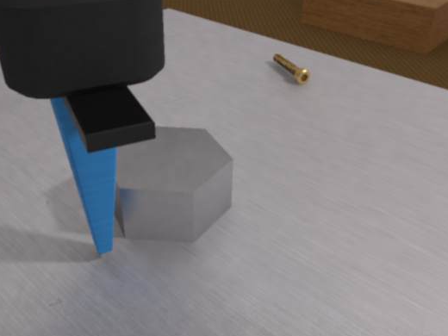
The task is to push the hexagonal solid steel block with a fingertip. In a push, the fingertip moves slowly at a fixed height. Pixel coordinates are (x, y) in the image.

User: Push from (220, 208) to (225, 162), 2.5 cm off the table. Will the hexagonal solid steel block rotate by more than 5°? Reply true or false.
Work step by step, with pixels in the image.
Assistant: In the image, it goes mostly up.
The center of mass is at (167, 180). Projected to the push's height, it's at (167, 165).
The push's line passes right of the center of mass.
Pushing up, right of the center of mass, turns it counterclockwise.
Answer: true
